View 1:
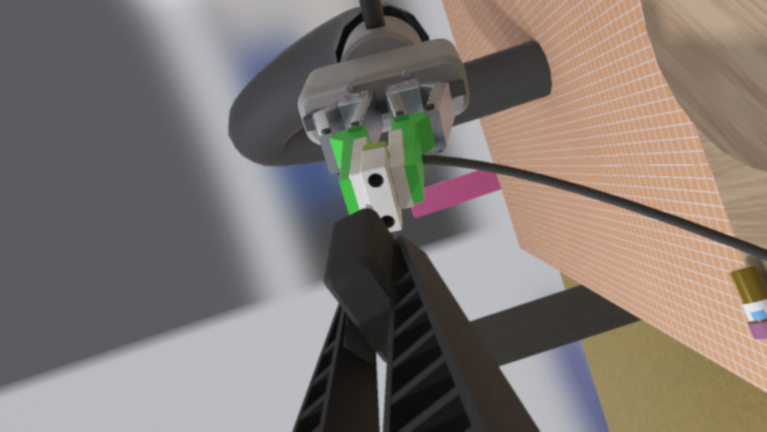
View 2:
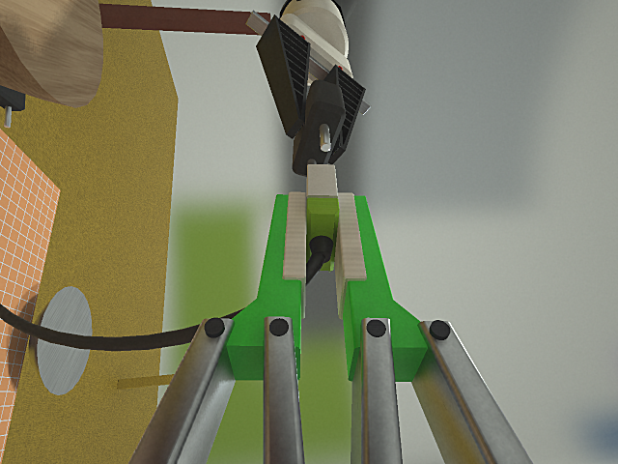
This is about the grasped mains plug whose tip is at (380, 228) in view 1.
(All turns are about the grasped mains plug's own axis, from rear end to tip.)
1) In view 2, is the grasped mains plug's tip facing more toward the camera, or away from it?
Toward
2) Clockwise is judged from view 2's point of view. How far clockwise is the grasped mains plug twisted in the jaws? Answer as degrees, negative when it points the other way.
-19.6
